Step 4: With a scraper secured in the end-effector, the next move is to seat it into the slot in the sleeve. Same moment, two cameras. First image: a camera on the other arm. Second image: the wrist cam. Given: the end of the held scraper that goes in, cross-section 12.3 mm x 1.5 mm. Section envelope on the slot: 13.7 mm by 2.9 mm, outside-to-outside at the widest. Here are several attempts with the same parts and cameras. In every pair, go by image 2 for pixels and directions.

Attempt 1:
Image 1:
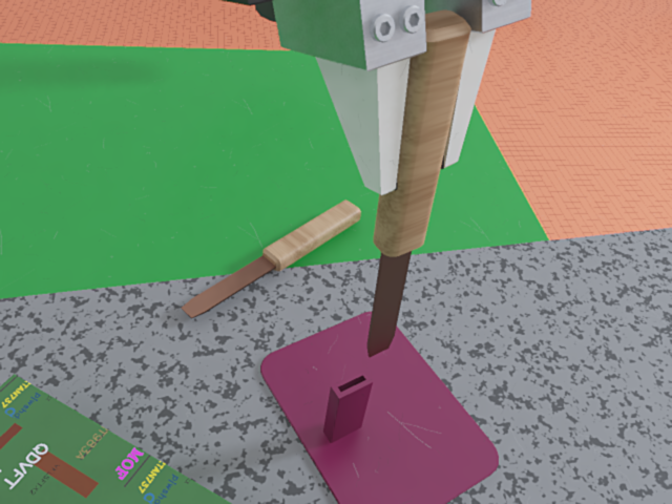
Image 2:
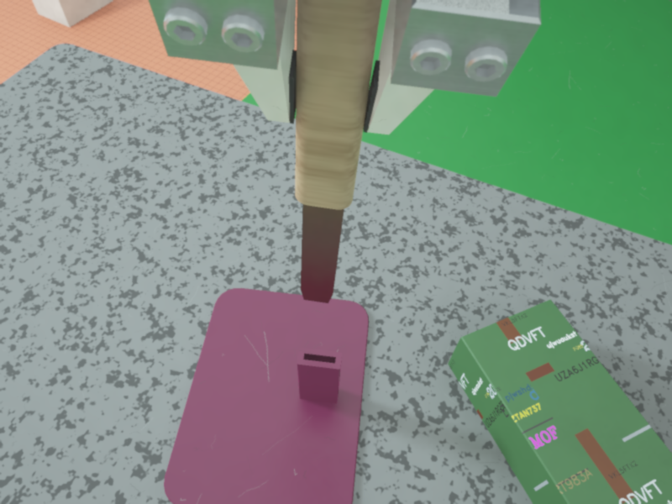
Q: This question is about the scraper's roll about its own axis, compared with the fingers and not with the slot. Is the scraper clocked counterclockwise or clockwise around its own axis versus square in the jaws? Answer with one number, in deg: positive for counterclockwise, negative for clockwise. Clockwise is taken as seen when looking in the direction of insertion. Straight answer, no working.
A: -4
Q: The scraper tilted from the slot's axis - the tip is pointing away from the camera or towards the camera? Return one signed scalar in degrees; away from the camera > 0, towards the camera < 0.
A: 1
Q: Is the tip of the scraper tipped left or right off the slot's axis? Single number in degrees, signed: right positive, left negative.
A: -2
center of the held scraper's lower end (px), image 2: (316,300)

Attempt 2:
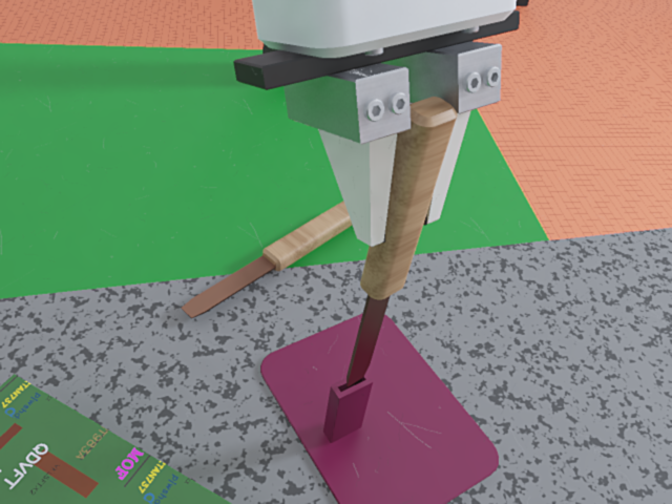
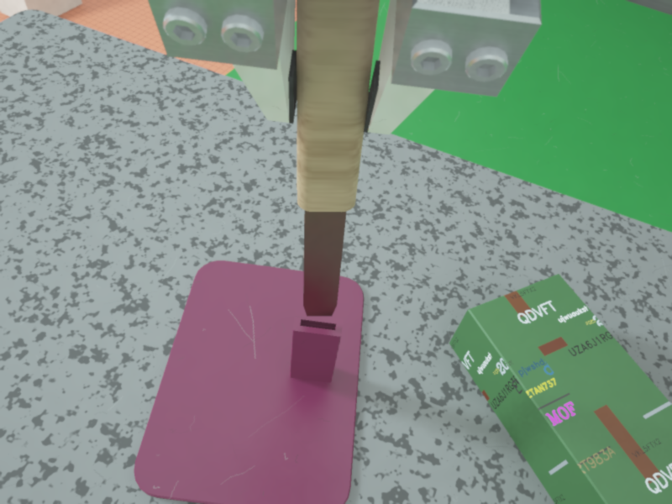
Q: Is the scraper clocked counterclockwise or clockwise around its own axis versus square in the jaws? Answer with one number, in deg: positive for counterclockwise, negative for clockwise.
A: 6
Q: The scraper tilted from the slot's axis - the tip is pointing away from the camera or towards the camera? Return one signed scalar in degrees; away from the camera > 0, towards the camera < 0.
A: 0
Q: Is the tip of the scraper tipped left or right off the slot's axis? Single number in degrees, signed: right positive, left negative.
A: 3
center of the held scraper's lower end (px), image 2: (319,315)

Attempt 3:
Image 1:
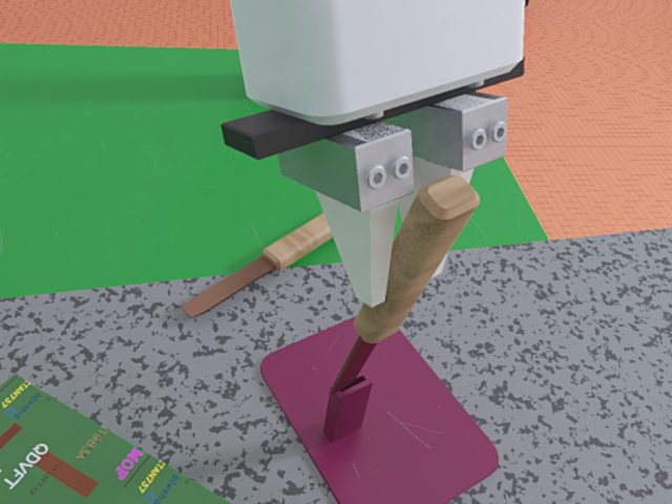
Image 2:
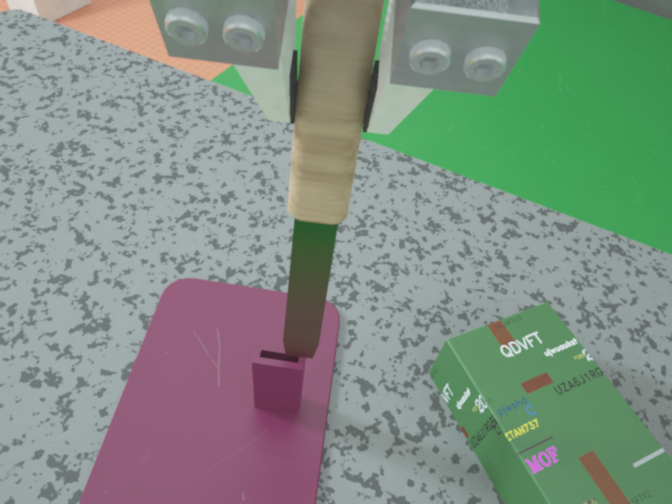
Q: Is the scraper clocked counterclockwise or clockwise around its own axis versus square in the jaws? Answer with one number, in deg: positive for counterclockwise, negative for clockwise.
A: 0
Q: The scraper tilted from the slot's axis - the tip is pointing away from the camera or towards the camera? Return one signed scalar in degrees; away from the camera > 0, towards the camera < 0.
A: -12
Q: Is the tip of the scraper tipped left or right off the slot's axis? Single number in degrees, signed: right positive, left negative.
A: -2
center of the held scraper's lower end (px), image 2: (299,356)

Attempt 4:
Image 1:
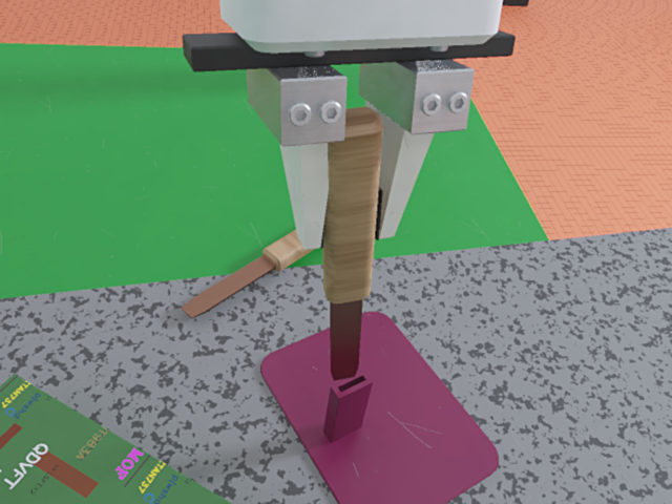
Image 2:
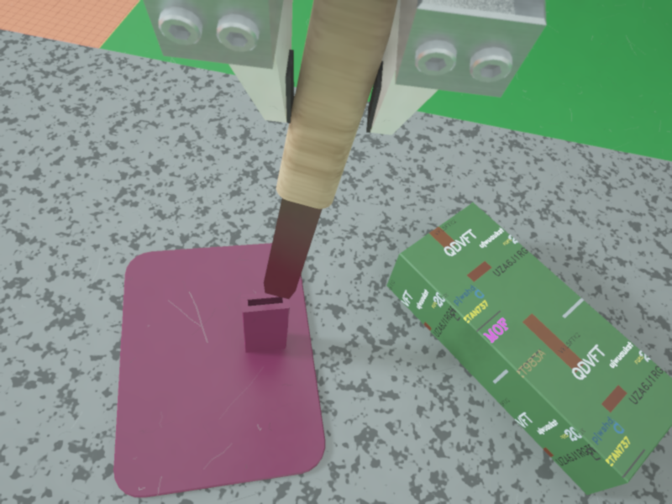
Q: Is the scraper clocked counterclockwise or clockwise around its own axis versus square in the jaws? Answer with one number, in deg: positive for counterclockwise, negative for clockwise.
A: -6
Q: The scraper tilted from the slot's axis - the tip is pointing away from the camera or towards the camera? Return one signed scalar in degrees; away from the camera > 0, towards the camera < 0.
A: -1
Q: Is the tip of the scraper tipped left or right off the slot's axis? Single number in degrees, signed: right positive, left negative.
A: -6
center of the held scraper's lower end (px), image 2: (277,295)
